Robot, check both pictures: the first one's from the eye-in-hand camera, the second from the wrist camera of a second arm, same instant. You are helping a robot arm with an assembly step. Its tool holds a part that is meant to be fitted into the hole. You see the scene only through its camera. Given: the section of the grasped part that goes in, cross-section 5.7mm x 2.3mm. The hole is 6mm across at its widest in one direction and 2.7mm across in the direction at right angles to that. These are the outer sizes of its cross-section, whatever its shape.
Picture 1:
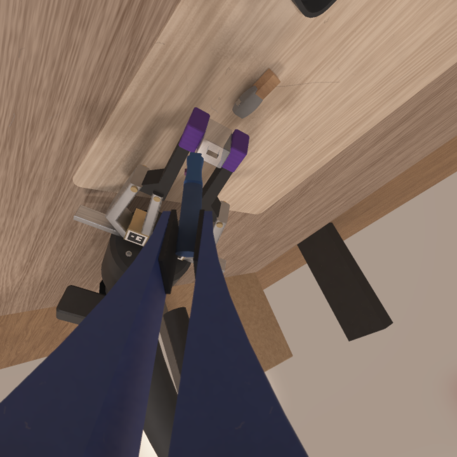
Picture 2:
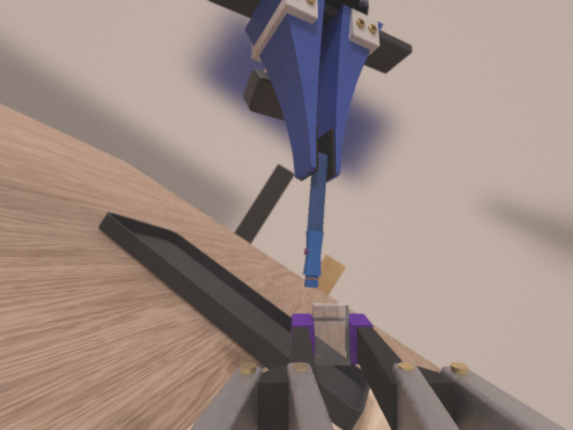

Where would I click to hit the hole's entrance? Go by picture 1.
(212, 154)

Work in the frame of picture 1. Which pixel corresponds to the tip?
(195, 154)

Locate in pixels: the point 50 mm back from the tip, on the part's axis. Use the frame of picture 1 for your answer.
(189, 227)

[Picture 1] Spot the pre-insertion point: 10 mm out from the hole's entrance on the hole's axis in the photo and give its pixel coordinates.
(210, 164)

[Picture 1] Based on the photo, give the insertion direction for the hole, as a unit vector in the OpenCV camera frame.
[0.05, -0.69, 0.72]

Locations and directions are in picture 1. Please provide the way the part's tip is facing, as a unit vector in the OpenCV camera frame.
[-0.04, -0.70, 0.71]

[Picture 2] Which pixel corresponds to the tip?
(311, 287)

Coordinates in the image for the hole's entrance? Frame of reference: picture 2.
(329, 304)

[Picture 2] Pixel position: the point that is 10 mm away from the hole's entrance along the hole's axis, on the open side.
(329, 281)

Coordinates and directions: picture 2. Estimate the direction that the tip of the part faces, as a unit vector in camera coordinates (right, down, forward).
[-0.08, 0.98, -0.20]

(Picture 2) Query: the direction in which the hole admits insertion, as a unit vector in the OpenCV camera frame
[0.00, 0.99, -0.17]

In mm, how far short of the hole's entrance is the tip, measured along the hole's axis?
7.2 mm

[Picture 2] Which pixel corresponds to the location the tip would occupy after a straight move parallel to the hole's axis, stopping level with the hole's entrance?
(311, 304)

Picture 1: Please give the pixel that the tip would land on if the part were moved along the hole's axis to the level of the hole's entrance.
(197, 147)

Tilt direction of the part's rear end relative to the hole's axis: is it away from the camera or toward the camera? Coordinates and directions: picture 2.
away

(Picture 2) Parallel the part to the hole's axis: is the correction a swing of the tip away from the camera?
yes

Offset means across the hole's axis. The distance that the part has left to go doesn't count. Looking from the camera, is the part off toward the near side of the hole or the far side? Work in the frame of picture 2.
Near side

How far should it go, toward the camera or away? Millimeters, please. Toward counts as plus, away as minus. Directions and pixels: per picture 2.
-1.0 mm

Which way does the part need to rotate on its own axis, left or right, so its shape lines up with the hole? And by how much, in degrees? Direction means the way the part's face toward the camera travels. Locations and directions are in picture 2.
left, 19°

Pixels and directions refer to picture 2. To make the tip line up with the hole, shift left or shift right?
right

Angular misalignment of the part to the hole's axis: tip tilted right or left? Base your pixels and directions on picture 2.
left

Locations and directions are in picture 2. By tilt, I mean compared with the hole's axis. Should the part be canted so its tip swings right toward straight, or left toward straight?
Right

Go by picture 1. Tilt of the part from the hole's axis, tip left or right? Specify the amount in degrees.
left, 5°
